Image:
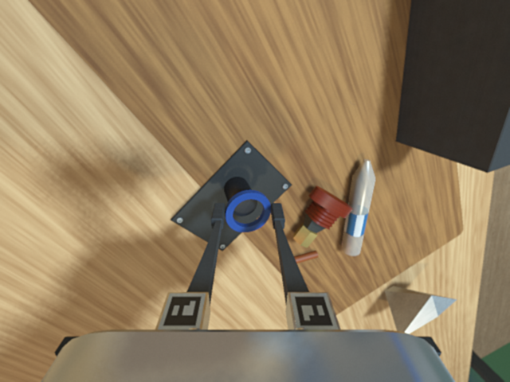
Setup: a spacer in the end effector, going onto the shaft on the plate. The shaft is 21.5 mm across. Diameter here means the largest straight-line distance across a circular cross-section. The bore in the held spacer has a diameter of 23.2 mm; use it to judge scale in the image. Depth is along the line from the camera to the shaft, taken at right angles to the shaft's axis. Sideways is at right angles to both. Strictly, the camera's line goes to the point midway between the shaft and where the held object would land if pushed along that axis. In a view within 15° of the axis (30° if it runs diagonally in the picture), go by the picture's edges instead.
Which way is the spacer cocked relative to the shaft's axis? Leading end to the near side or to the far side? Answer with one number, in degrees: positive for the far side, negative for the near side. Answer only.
0

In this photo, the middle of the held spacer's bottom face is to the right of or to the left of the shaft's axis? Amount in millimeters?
Right, 0.7 mm

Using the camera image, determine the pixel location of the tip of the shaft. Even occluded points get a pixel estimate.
(243, 204)

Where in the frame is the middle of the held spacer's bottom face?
(247, 210)

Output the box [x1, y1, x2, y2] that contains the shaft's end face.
[229, 191, 257, 216]

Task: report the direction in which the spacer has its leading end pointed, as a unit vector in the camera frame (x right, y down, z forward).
[-0.25, -0.44, 0.86]

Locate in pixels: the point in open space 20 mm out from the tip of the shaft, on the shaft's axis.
(250, 219)

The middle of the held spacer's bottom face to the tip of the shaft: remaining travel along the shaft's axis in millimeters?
8.4 mm

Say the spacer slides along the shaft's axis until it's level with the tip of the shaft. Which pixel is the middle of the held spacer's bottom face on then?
(244, 204)

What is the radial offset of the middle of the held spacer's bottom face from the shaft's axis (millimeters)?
0.8 mm
